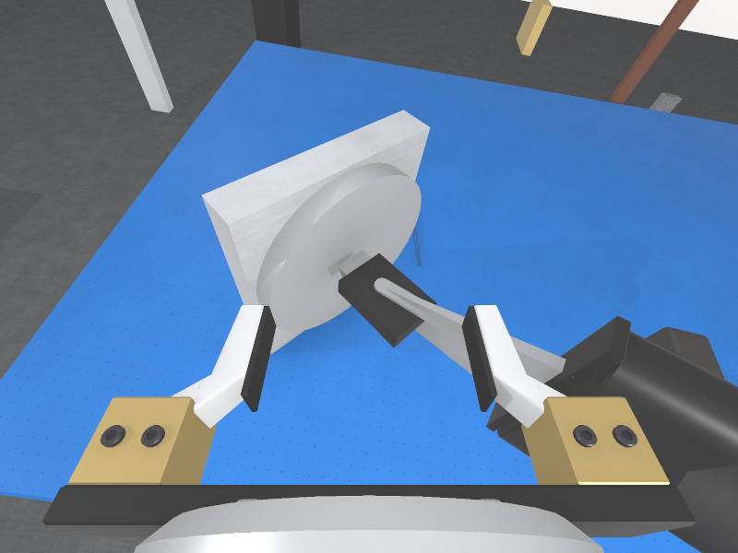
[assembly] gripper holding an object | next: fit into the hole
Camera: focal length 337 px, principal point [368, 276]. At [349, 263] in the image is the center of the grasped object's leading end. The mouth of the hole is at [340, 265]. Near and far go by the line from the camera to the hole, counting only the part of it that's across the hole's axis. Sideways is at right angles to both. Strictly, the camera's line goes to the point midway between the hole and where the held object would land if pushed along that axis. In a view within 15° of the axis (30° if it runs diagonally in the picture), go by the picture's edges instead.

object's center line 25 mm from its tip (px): [375, 287]
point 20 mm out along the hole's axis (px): [359, 283]
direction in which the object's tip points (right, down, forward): [-0.68, -0.63, 0.38]
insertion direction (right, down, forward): [-0.68, -0.65, 0.35]
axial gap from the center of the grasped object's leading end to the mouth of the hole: 9 mm
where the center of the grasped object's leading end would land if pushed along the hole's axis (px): [340, 255]
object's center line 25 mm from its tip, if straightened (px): [375, 288]

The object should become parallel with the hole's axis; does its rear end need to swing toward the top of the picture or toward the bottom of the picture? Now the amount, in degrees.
0.8° down

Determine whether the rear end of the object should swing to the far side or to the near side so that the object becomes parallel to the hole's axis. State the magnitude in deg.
1.6° to the far side

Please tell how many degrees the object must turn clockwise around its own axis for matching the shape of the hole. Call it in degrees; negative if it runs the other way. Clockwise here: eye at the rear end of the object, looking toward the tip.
0.0

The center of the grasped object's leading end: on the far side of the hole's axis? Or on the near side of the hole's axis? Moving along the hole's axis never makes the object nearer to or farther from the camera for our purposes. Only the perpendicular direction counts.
near side
